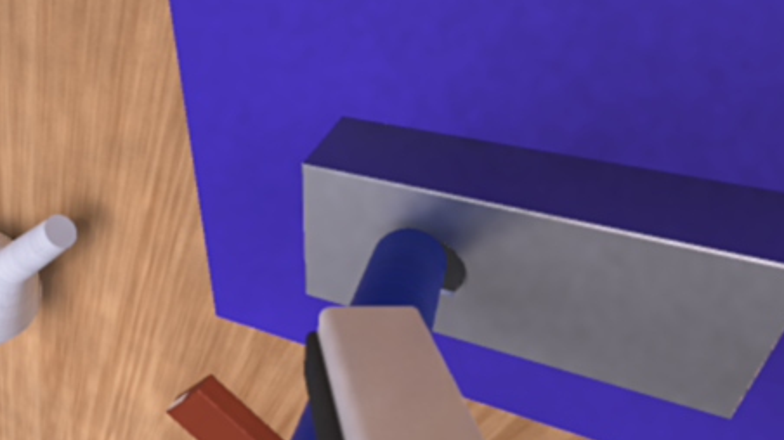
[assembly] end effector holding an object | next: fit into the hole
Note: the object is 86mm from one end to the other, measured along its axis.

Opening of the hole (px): [425, 269]
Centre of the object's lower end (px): [408, 262]
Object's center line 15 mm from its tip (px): [397, 294]
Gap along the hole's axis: 0.0028 m
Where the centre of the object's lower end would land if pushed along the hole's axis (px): [413, 253]
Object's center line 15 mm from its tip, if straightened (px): [379, 310]
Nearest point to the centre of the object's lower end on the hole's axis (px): [421, 278]

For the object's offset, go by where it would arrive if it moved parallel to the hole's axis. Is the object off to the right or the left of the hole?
It's off to the left.

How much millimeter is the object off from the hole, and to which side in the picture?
3.7 mm to the left

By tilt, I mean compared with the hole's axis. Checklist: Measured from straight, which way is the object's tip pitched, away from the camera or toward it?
The tip is pitched 19° away from the camera.

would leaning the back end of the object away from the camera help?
yes

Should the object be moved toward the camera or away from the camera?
away from the camera

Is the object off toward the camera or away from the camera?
toward the camera

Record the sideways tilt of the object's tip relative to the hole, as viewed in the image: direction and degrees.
Left, 5°

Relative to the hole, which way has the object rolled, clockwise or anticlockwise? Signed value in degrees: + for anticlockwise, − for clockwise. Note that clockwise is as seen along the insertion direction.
28

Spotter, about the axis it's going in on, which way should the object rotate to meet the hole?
Clockwise
